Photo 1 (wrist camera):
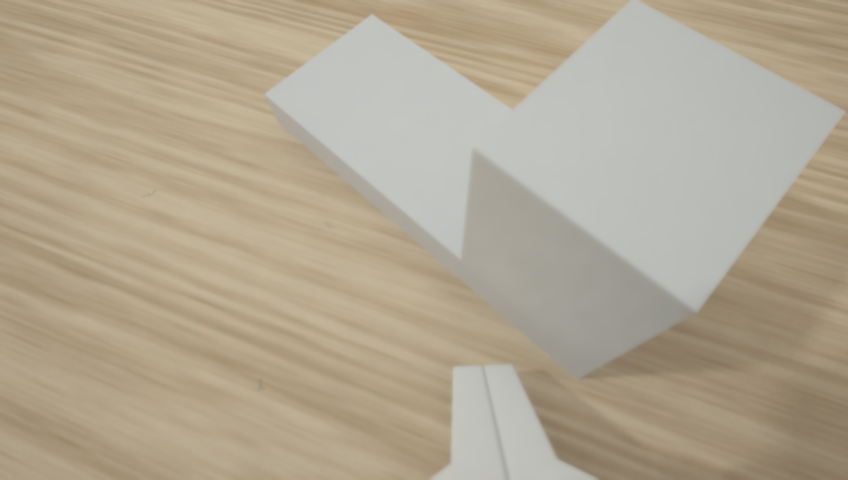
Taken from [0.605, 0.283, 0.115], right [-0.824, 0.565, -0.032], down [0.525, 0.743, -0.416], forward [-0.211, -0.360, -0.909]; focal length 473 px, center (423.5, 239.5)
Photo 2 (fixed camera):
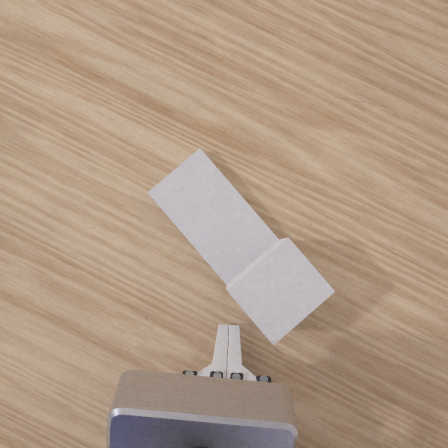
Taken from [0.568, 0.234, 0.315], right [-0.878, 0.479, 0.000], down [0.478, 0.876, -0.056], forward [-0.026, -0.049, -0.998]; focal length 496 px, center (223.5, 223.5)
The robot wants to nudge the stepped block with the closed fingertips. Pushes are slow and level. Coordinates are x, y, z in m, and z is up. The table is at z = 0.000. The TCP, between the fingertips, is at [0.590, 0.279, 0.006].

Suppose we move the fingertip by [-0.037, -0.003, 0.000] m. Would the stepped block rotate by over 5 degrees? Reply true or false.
true
